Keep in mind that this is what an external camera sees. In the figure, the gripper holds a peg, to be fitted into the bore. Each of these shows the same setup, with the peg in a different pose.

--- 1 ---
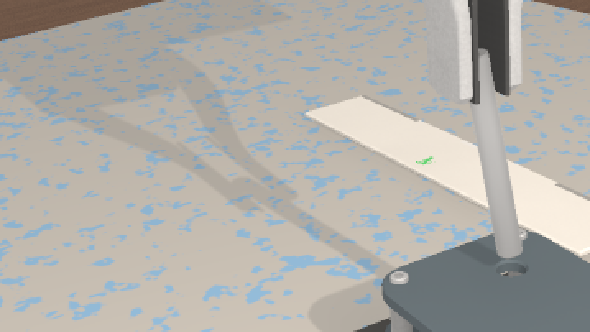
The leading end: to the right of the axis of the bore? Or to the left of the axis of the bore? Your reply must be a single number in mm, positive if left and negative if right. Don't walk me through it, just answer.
+0.2
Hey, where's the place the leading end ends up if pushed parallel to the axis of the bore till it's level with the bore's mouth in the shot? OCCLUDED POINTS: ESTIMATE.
(510, 271)

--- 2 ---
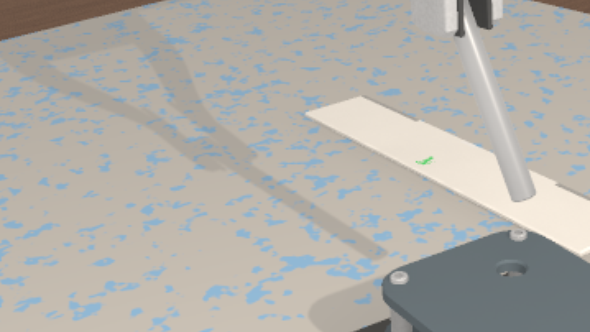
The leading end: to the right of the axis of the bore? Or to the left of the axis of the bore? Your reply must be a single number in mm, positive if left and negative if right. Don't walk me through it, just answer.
-3.2
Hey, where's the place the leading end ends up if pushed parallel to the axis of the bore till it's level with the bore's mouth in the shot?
(525, 274)

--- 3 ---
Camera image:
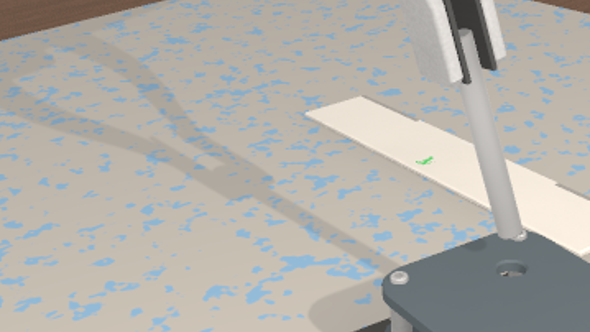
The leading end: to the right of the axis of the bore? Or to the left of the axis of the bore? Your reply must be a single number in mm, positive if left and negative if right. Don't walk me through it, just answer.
0.0
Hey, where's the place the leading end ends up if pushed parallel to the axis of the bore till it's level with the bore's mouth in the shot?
(511, 267)

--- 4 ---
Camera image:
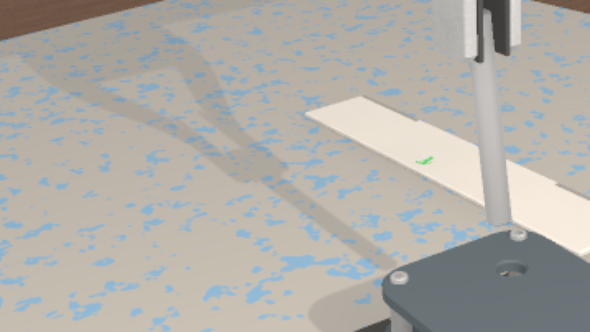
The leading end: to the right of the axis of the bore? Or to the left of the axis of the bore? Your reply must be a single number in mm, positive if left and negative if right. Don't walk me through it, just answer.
+2.6
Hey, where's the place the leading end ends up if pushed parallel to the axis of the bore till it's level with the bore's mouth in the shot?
(500, 261)
